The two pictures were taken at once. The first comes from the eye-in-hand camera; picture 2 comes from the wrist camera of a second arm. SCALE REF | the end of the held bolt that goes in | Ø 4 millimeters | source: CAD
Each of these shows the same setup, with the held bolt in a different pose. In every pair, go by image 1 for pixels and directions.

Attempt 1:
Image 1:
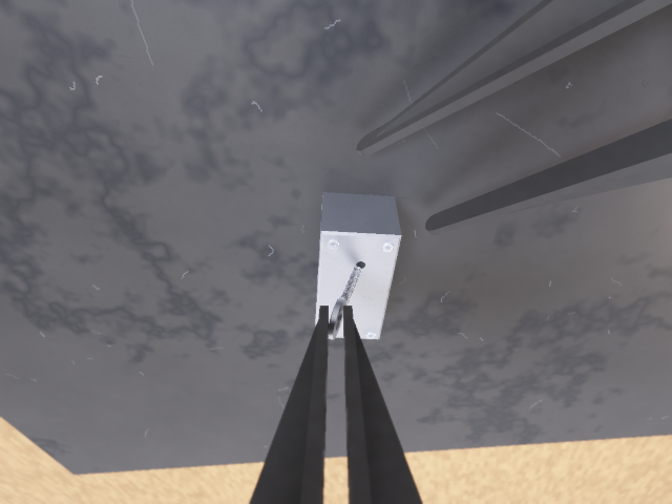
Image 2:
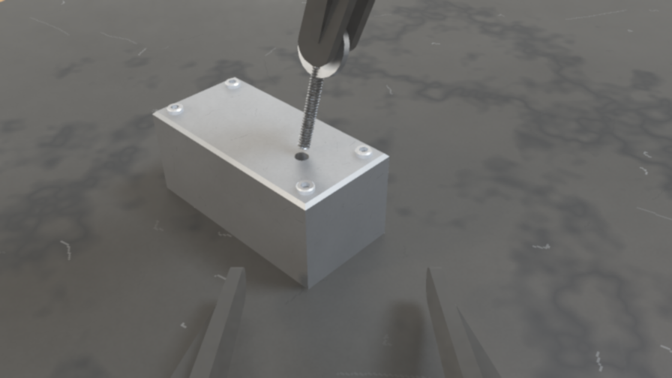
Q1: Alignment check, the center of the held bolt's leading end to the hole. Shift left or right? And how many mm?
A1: right, 1.5 mm

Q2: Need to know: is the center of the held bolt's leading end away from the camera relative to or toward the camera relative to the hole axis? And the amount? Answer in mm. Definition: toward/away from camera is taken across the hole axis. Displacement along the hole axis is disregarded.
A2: away, 0.5 mm

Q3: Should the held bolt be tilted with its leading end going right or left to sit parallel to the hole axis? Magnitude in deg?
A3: left, 18.2°

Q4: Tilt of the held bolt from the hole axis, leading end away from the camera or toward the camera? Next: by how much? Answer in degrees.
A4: away, 1.5°

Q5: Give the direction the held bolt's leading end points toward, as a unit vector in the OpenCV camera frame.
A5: [0.31, -0.62, 0.72]

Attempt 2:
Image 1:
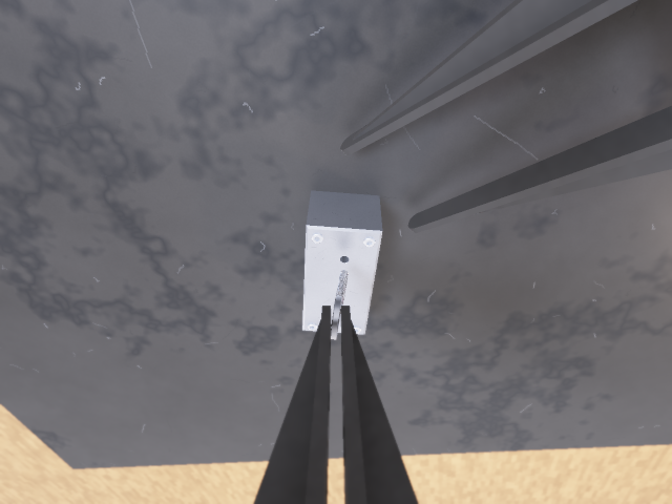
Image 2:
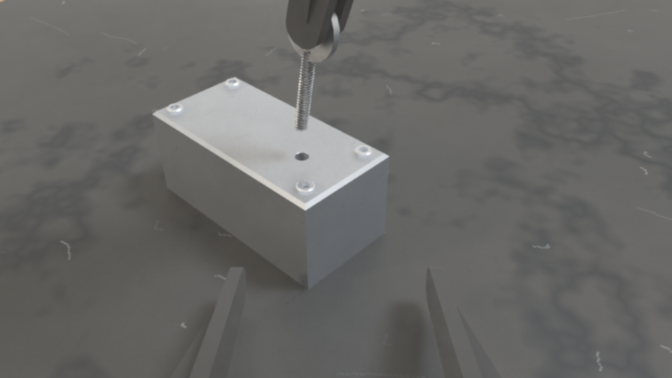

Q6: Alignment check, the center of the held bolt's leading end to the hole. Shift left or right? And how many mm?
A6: left, 0.1 mm

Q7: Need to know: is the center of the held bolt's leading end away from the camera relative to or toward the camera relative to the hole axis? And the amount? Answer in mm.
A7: toward, 0.1 mm

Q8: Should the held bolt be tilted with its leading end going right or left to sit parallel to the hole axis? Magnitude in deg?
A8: left, 5.4°

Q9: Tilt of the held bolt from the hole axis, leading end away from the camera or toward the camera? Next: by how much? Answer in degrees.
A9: away, 5.4°

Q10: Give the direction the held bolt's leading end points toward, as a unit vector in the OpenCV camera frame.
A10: [0.12, -0.55, 0.83]

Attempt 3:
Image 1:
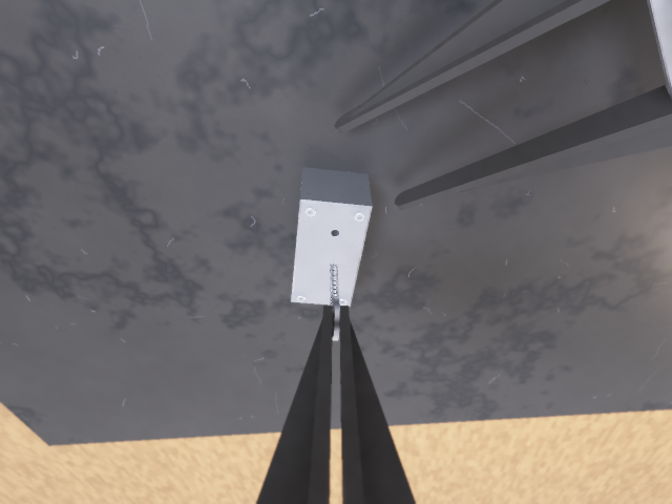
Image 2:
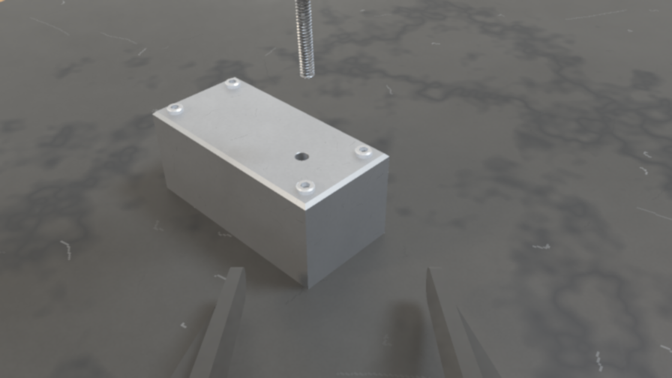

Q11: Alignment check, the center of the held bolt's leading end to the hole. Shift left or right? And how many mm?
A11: right, 1.1 mm

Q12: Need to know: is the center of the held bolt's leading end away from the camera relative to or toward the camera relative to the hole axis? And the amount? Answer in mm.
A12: toward, 2.2 mm

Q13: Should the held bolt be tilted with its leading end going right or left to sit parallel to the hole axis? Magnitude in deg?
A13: right, 0.8°

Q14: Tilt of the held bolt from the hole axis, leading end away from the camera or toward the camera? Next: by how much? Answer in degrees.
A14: toward, 1.6°

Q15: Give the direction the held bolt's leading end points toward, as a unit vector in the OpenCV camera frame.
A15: [-0.03, -0.67, 0.74]

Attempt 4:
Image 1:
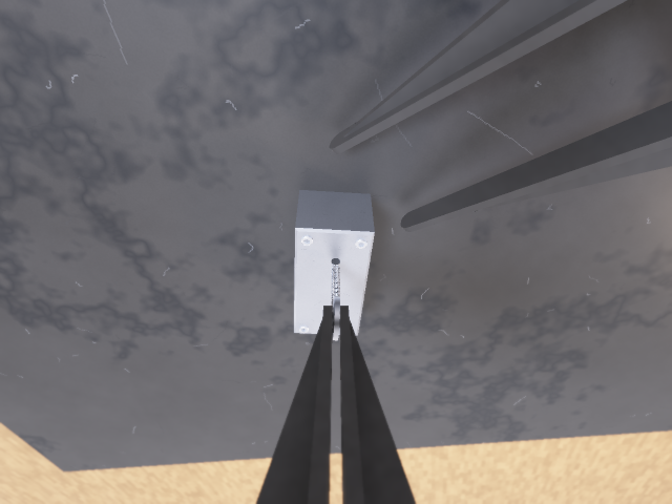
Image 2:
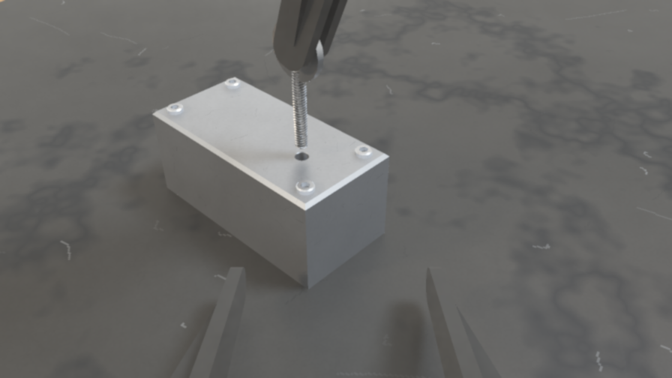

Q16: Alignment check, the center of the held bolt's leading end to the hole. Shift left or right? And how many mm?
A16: 0.0 mm

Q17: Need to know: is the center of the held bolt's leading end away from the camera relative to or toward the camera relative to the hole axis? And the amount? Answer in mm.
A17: 0.0 mm

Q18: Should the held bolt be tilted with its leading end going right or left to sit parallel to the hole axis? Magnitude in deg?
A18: 0.0°

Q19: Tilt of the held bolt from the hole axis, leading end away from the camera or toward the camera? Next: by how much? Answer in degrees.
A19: 0.0°

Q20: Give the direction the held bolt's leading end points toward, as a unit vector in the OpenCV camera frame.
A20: [0.00, -0.65, 0.76]

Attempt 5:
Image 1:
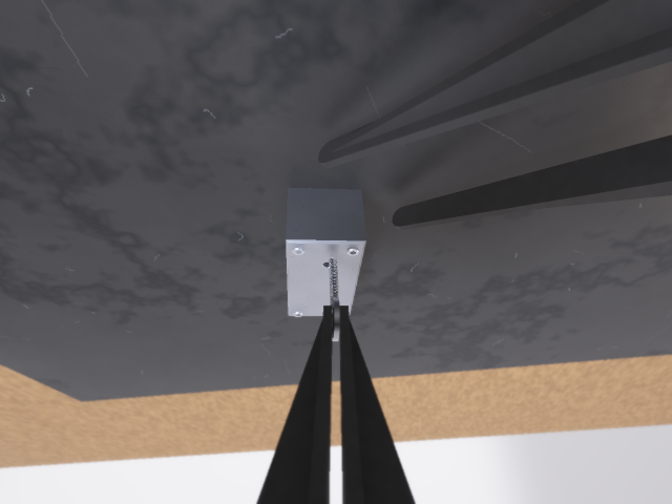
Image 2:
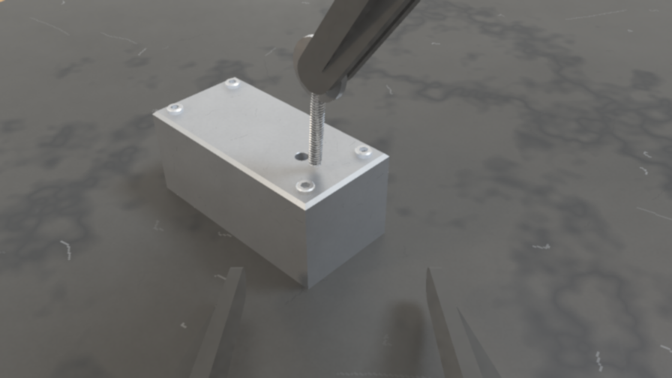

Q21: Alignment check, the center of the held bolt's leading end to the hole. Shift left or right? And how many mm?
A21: left, 2.7 mm

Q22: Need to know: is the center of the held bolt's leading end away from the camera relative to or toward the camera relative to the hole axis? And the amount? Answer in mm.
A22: toward, 7.5 mm

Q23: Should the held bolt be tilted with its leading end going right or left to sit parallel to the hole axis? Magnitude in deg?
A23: left, 0.2°

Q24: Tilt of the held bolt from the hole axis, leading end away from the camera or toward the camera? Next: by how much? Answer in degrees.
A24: away, 4.3°

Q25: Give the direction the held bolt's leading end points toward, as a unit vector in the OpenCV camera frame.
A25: [-0.03, -0.78, 0.63]
